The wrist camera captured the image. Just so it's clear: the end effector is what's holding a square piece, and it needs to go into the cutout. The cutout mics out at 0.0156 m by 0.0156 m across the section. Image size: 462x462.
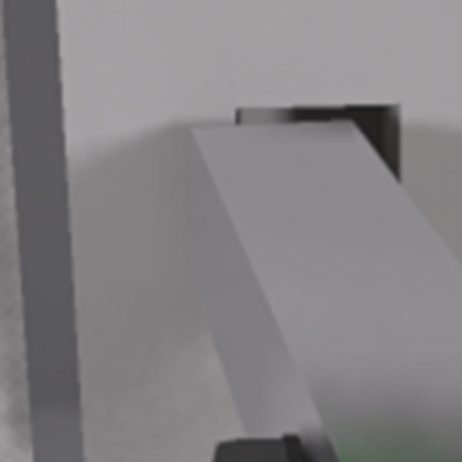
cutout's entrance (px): [318, 184]
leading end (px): [270, 200]
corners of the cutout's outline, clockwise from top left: [235, 108], [400, 103], [400, 259], [239, 263]
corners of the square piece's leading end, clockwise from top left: [190, 128], [351, 120], [346, 270], [191, 279]
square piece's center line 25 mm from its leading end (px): [324, 304]
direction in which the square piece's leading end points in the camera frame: [-0.10, -0.34, 0.93]
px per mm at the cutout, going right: 10.4
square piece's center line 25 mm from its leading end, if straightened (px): [272, 289]
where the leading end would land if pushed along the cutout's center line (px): [270, 195]

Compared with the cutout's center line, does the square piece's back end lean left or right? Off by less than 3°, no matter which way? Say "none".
right

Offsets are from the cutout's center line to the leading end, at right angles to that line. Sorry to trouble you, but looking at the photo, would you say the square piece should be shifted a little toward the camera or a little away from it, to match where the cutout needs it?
toward

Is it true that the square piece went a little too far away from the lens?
Yes

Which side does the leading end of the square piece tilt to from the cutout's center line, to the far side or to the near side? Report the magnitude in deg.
4° to the near side

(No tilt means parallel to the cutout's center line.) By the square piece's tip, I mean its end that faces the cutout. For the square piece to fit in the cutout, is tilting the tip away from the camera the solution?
Yes
